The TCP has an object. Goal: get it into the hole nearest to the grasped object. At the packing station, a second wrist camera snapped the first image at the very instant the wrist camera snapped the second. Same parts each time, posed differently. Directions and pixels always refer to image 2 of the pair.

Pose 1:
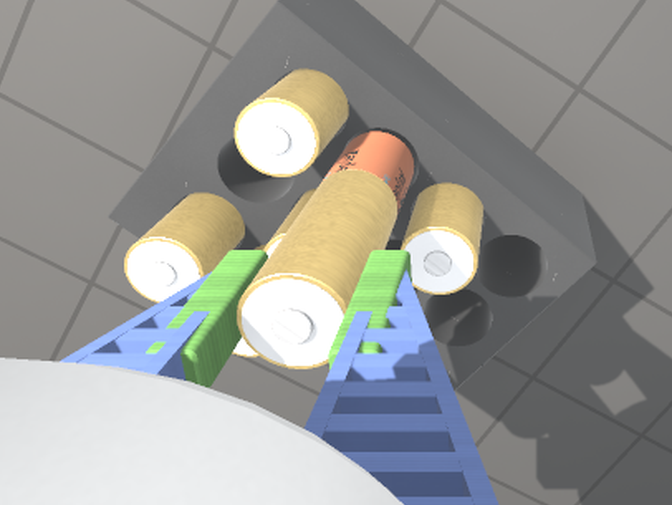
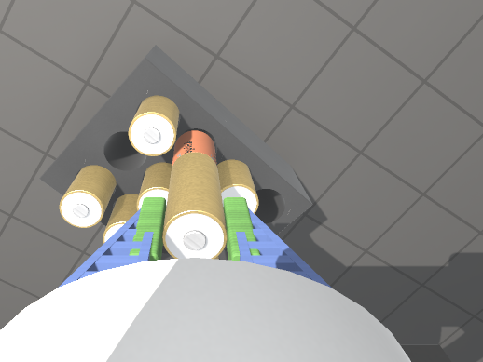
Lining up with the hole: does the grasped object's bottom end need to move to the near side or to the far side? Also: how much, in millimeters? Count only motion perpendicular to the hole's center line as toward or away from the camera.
Near side, 0.1 mm
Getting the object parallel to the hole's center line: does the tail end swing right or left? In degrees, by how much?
0 degrees
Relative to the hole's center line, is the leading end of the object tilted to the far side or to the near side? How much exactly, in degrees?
0 degrees
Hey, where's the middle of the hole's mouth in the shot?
(195, 148)

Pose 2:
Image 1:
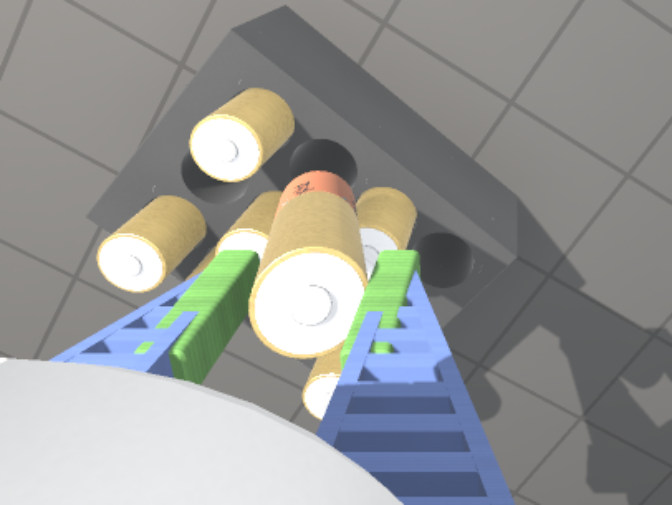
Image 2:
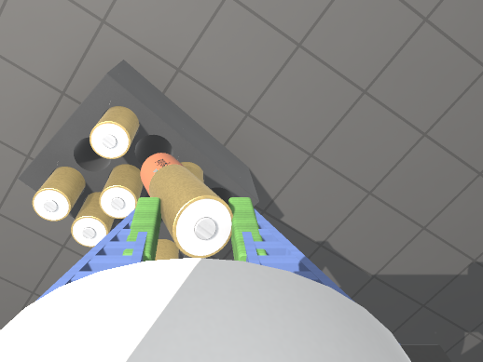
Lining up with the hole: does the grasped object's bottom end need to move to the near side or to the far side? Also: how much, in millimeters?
Far side, 2.3 mm
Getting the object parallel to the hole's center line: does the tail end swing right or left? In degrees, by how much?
Left, 14 degrees
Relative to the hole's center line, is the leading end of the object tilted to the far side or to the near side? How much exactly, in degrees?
Far side, 17 degrees
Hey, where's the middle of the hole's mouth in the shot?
(153, 152)

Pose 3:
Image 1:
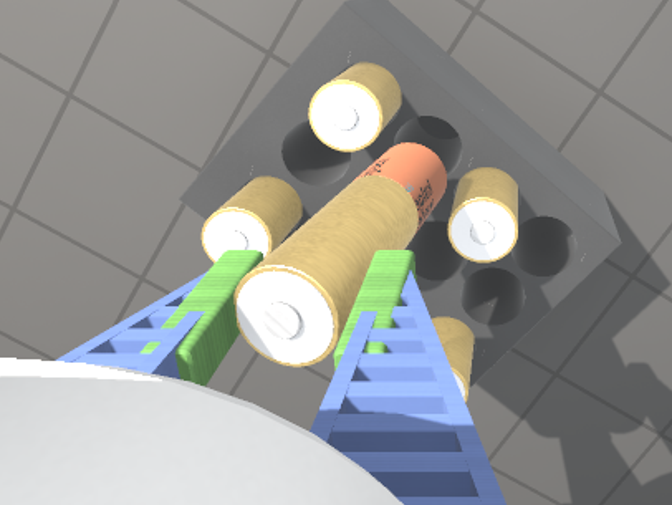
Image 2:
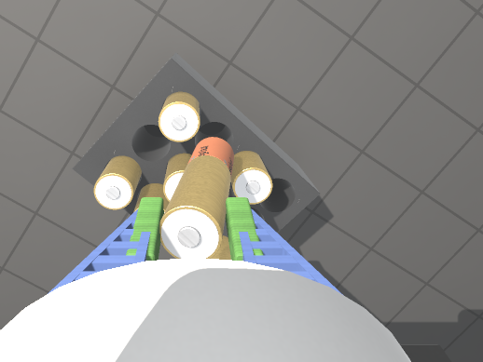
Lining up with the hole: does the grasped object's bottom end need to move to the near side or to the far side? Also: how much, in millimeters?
Near side, 1.0 mm
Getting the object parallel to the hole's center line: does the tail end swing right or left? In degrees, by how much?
Right, 10 degrees
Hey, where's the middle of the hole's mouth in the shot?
(214, 140)

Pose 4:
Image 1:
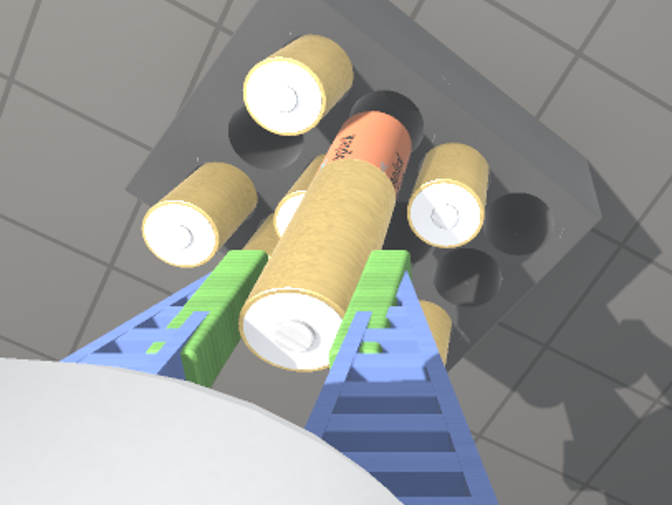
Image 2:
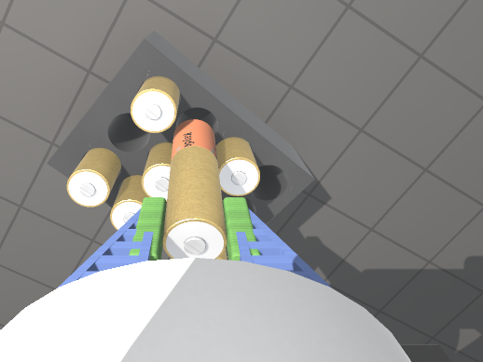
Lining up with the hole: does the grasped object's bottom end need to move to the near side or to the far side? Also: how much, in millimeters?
Near side, 2.2 mm
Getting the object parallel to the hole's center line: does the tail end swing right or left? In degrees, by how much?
0 degrees
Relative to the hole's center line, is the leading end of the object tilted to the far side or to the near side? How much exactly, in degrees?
Near side, 7 degrees
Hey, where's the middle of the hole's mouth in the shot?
(197, 127)
